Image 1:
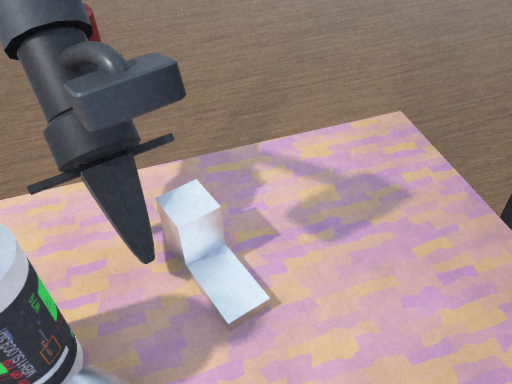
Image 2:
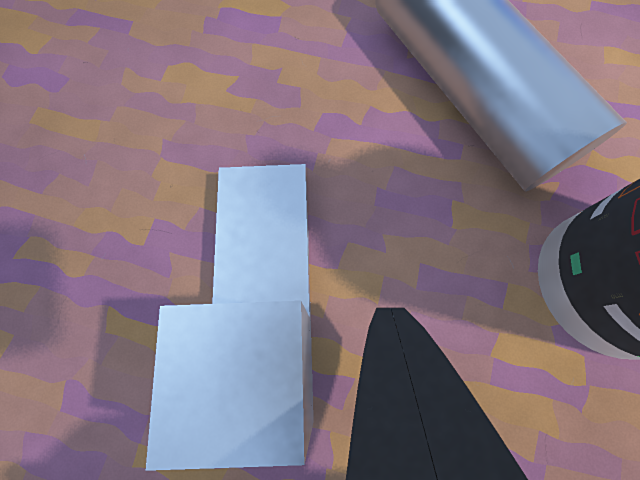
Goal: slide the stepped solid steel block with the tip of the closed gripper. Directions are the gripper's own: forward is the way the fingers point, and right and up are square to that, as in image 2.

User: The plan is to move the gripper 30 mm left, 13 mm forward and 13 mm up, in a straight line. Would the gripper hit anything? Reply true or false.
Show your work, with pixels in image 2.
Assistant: Path of the gripper's tip: (387, 325) to (297, 269)
Height above the table: 30 mm to 30 mm
After 12 mm, a finger hits the stepped solid steel block at (304, 465).
Answer: true
